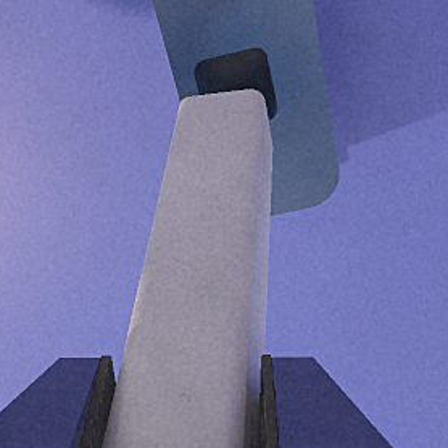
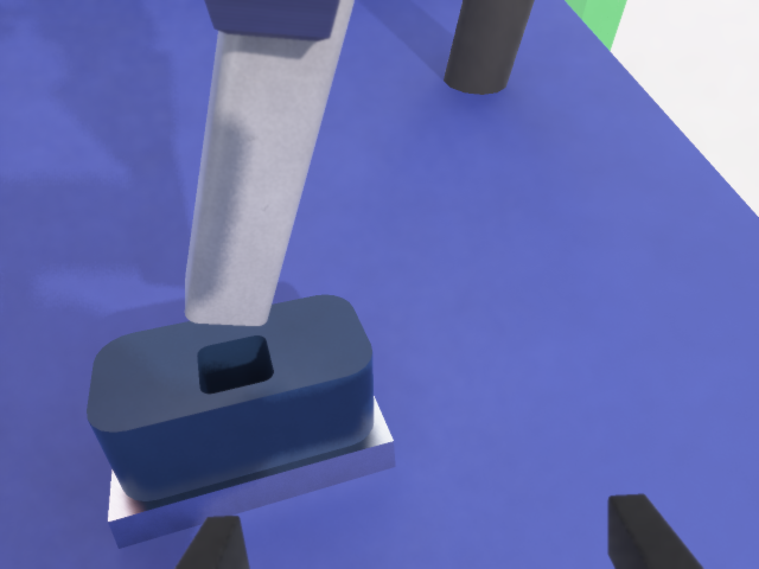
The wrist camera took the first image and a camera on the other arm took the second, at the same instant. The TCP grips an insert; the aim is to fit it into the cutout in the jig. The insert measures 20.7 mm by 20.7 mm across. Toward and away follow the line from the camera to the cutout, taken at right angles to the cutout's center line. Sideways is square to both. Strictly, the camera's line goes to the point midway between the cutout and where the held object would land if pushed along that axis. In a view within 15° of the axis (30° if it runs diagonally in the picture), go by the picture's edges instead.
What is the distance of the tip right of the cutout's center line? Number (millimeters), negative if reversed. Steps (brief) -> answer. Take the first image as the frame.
Tip at (227, 128), cutout at (236, 90)
Gap along the axis ≈ 26.4 mm
Pushed straight in, it lands at (227, 99)
Its miss has a component of 9.1 px left
Scale that way ≈ 3.53 px/mm
Offset = 9.1 / 3.53 = 2.6 mm
So: -2.6

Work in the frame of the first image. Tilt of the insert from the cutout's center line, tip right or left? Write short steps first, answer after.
Tip at (227, 128)
50 mm back along its center line: (206, 289)
If it were straight, that would be at (226, 220)
The difference has a component of 20.4 px left
At about 5.57 px/mm, that's 20.4 / 5.57 = 3.7 mm
Its tail end leans asin(3.7 / 50) = 4° that way, so its tip points right
So: right

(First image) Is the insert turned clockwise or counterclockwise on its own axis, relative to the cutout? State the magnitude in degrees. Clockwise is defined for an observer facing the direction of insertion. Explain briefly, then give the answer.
Across its tip, its midline runs from (186, 133) to (269, 124)
Matched to the cutout, that would run from (187, 135) to (268, 122)
So it's rolled about 3° clockwise
So: clockwise, 3°

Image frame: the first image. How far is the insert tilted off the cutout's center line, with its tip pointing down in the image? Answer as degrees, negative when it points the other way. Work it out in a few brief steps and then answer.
Tip at (227, 128)
50 mm back along its center line: (206, 289)
If it were straight, that would be at (226, 220)
The difference has a component of 77.4 px down in the image
At about 4.82 px/mm, that's 77.4 / 4.82 = 16.1 mm
Its tail end leans asin(16.1 / 50) = 19° that way, so its tip points up in the image
So: -19

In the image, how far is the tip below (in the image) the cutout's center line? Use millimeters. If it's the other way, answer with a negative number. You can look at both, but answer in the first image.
2.5

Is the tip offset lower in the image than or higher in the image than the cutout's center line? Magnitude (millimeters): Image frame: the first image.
lower, 2.5 mm

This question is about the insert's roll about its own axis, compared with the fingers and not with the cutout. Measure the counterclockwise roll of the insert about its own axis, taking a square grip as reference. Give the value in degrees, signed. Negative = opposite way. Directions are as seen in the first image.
10
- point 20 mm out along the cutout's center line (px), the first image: (237, 111)
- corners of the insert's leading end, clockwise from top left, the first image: (176, 98), (262, 87), (274, 157), (195, 165)
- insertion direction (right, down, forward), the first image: [0.01, -0.47, 0.88]
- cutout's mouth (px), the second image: (234, 362)
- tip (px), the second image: (226, 296)
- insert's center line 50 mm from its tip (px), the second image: (260, 123)
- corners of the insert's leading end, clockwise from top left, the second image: (185, 268), (261, 274), (268, 326), (184, 322)
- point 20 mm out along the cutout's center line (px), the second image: (222, 310)
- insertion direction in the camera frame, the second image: [0.01, 0.81, 0.58]
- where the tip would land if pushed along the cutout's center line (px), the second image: (242, 368)
